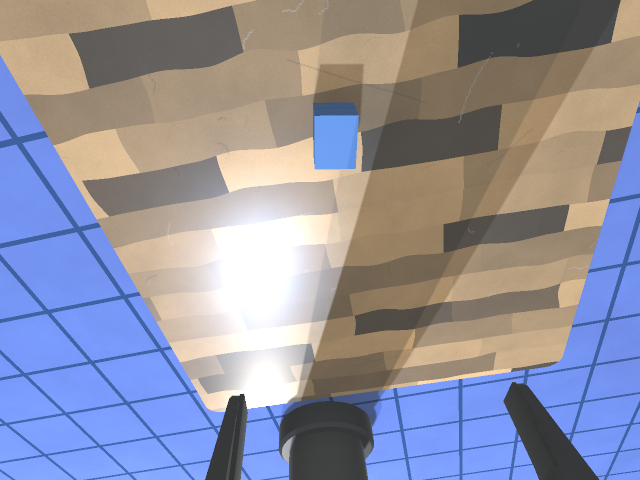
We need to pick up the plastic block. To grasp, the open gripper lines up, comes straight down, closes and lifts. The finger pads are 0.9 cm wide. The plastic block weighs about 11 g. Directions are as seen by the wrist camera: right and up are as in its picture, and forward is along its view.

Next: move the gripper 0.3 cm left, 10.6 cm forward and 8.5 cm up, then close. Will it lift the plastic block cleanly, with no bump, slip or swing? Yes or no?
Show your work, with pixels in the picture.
Open fingertips: (277, 163) and (409, 160)
Their height above the table: 1.0 cm
Way in: clear.
The fingers overlap it by 1.1 cm from their tips.
Width at the pads: 2.1 cm
Once gripped, the pads press on it head-on.
Weight: about 11 g
Center of mass: (334, 135), 1.3 cm horizontally from the middle of where it's gripped
The pads can hold that.
Answer: Yes

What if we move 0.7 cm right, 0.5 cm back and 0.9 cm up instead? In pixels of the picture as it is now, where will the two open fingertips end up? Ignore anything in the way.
(271, 377) and (543, 365)

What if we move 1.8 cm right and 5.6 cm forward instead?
(315, 347) and (486, 340)

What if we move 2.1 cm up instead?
(246, 325) and (506, 316)

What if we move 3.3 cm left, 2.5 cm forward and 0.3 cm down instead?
(160, 381) and (374, 372)

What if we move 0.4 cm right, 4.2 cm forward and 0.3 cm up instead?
(277, 348) and (464, 341)
